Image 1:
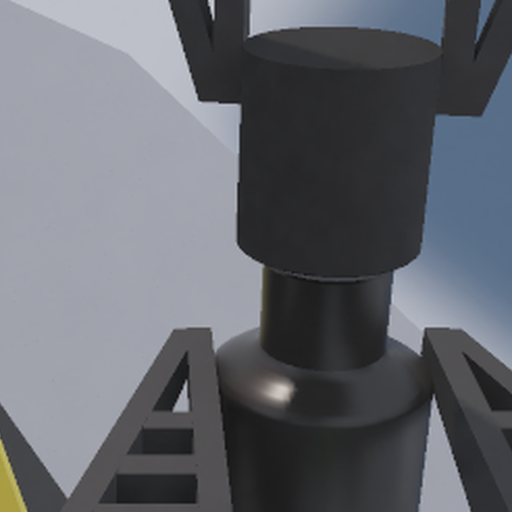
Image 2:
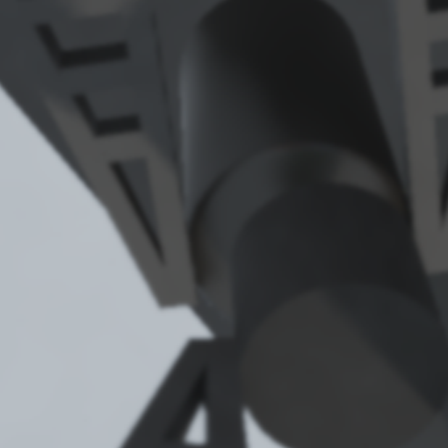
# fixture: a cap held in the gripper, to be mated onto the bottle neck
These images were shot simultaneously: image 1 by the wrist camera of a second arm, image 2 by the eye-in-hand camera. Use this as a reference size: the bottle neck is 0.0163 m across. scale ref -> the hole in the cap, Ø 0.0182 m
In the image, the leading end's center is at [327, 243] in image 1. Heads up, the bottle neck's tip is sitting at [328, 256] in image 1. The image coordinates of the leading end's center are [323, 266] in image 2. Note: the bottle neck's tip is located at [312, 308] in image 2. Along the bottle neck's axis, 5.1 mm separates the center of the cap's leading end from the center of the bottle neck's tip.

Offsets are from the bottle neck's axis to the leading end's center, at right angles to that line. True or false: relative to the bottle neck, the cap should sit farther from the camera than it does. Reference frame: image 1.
True
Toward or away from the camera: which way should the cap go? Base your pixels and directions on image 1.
Away from the camera
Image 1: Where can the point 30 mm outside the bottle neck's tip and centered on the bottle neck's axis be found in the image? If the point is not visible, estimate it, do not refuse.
[346, 13]
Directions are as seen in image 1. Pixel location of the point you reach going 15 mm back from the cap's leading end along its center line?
[336, 117]
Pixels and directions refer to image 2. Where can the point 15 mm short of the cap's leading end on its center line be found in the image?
[337, 335]
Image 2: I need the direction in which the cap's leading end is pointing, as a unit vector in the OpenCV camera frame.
[0.01, -0.51, 0.86]
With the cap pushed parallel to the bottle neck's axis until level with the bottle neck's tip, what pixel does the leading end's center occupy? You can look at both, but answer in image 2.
[319, 245]
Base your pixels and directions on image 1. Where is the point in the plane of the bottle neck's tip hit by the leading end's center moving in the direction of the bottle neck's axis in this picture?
[324, 283]
